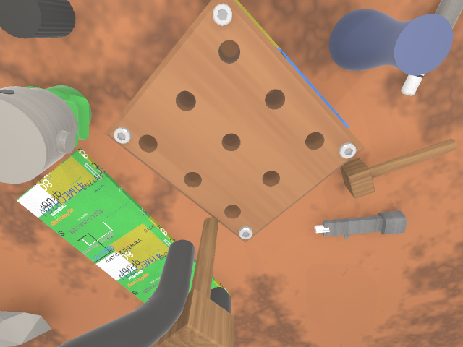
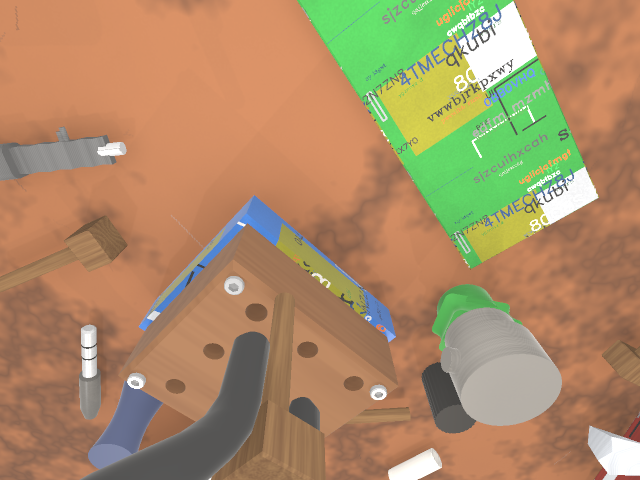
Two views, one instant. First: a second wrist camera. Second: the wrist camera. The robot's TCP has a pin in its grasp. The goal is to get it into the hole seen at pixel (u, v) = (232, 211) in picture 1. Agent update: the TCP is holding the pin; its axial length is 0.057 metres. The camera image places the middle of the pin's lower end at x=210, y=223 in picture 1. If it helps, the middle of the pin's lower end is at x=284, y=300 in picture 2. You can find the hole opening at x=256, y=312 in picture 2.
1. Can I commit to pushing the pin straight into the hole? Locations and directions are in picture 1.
No. Shift the pin 9.1 mm right and 5.9 mm to the near side. Then guide it straight in.
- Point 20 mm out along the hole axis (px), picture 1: x=232, y=242
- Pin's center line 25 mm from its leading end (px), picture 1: x=204, y=263
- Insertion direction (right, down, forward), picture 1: [0.00, -0.45, 0.89]
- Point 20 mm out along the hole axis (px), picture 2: x=246, y=356
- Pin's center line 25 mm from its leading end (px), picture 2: x=279, y=360
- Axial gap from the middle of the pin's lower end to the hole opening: 1.1 mm
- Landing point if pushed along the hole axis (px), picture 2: x=285, y=298
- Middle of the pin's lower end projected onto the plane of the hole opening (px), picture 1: x=211, y=221
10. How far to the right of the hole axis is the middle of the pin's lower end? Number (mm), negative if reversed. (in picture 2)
8.2
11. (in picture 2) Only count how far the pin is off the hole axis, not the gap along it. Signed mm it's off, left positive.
-8.2 mm
